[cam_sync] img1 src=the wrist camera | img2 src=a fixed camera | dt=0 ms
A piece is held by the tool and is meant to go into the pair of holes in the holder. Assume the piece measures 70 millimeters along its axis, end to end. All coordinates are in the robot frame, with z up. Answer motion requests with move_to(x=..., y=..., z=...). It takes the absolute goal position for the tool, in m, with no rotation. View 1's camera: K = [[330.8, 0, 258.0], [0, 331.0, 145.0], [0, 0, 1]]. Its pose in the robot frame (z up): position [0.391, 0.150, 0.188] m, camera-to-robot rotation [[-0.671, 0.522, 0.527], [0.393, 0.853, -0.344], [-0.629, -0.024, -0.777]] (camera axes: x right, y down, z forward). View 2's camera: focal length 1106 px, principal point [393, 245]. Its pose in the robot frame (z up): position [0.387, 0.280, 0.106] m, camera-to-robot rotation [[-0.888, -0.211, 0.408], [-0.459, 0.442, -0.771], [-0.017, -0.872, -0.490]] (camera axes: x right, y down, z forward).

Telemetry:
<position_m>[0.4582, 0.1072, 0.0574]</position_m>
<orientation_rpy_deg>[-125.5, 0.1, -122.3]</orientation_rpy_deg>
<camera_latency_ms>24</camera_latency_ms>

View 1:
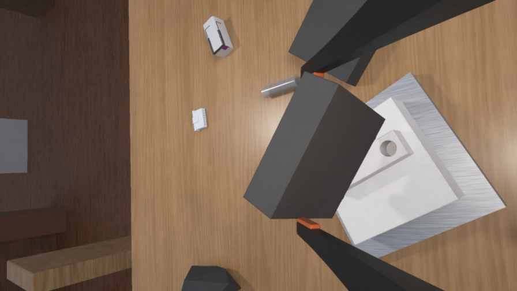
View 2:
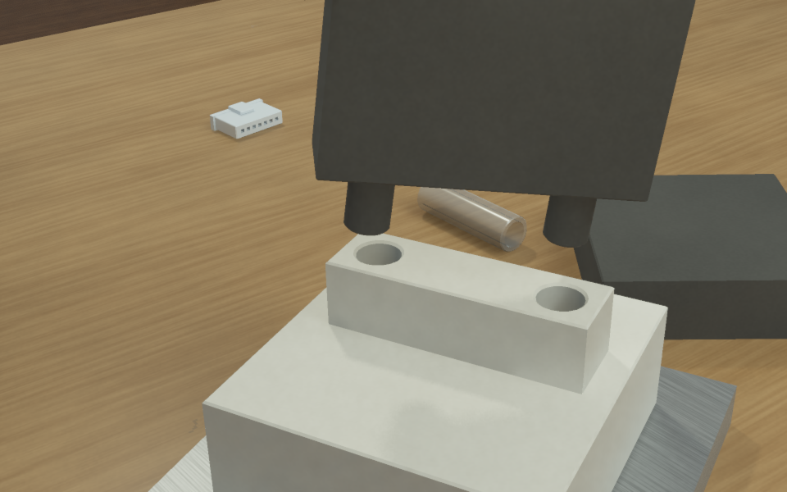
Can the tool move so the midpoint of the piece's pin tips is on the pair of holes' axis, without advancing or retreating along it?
move_to(x=0.4581, y=0.1072, z=0.0574)

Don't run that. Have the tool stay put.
move_to(x=0.4582, y=0.1072, z=0.0574)
